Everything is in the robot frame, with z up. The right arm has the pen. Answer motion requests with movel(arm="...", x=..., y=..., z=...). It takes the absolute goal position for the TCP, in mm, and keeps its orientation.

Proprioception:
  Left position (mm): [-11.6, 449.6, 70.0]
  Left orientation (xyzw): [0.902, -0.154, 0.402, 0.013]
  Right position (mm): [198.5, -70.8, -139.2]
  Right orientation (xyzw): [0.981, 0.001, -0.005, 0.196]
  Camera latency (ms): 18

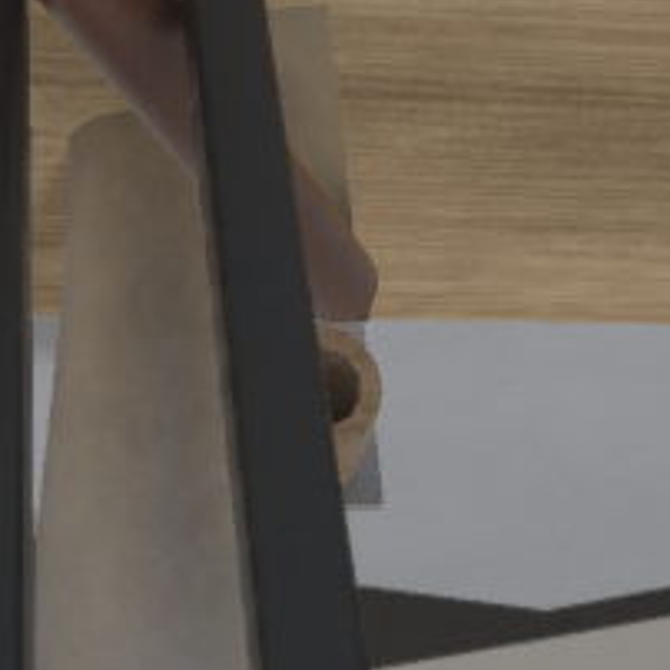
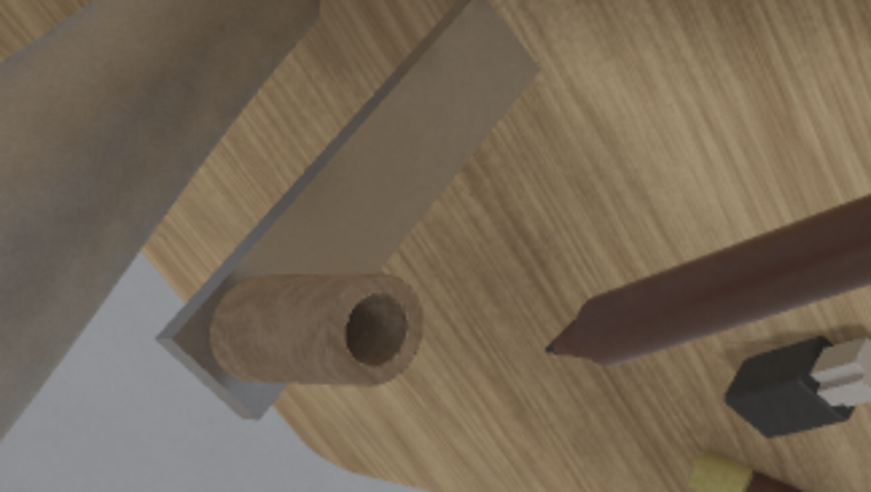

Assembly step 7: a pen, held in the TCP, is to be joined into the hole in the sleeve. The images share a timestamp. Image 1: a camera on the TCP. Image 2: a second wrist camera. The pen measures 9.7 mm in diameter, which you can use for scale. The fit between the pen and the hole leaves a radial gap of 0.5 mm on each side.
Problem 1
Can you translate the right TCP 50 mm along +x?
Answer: movel(arm="right", x=248.5, y=-70.8, z=-139.2)
